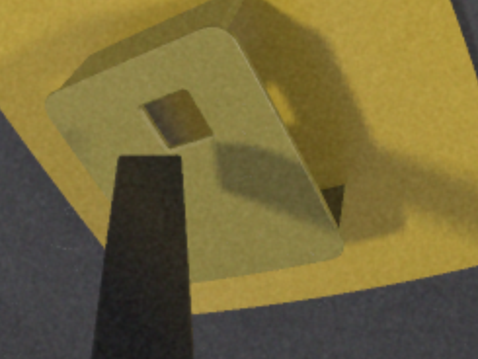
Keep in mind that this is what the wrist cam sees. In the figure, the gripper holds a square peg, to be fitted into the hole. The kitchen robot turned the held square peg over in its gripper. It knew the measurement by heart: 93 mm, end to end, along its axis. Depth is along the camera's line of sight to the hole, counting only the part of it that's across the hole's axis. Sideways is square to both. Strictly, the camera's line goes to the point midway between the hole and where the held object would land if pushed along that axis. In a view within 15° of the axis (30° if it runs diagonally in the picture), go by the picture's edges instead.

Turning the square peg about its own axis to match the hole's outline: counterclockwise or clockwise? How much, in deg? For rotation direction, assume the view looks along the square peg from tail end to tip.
29.6° counterclockwise
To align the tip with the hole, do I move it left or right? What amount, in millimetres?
2.0 mm left
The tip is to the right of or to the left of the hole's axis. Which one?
right
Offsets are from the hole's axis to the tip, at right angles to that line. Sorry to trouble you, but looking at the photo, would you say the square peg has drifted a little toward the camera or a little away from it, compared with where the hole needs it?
away
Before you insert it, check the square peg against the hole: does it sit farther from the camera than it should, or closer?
Farther
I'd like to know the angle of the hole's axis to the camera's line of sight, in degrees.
39.3
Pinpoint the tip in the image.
[150, 182]
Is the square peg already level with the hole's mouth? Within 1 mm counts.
no
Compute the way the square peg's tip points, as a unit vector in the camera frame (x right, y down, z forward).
[0.01, -0.39, 0.92]
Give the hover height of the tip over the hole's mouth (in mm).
27.2
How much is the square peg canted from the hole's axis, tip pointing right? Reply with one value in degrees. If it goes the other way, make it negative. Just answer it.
-13.3
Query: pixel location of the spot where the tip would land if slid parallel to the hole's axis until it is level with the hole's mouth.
[179, 129]
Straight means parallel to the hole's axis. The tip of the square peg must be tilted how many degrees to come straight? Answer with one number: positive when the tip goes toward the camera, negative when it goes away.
+17.6°
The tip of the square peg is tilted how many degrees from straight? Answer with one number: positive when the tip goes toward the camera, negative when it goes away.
-17.6°
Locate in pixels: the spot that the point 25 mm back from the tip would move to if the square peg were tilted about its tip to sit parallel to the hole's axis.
[116, 243]
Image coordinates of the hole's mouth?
[176, 122]
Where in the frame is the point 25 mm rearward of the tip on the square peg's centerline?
[148, 234]
